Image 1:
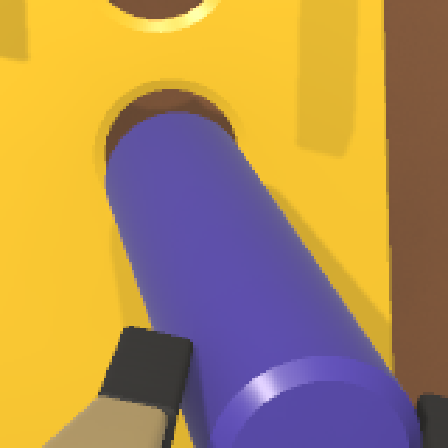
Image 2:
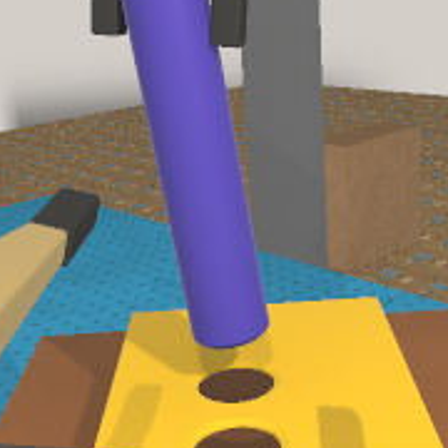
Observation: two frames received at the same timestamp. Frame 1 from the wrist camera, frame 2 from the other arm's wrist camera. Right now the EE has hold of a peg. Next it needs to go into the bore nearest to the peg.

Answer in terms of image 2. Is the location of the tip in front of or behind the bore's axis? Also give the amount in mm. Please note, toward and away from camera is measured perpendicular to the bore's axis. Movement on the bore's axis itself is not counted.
in front, 0.1 mm
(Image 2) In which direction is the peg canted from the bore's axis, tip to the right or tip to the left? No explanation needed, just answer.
right
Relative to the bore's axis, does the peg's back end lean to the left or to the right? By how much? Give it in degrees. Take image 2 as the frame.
left, 7°
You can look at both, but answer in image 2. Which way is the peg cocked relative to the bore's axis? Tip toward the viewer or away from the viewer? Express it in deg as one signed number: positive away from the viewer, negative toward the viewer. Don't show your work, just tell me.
-3
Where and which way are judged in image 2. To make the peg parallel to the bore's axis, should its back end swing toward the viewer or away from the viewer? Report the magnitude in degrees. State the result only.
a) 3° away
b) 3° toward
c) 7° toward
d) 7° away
b
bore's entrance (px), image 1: [172, 156]
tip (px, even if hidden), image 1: [174, 177]
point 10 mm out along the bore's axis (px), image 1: [173, 169]
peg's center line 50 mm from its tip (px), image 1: [225, 279]
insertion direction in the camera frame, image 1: [-0.09, -0.36, 0.93]
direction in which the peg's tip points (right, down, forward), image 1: [-0.21, -0.39, 0.90]
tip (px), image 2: [232, 335]
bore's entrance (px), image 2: [235, 380]
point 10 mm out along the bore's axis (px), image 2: [233, 351]
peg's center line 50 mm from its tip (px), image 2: [201, 179]
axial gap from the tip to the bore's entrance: 15.8 mm
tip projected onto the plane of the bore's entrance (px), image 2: [235, 380]
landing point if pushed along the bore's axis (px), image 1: [172, 155]
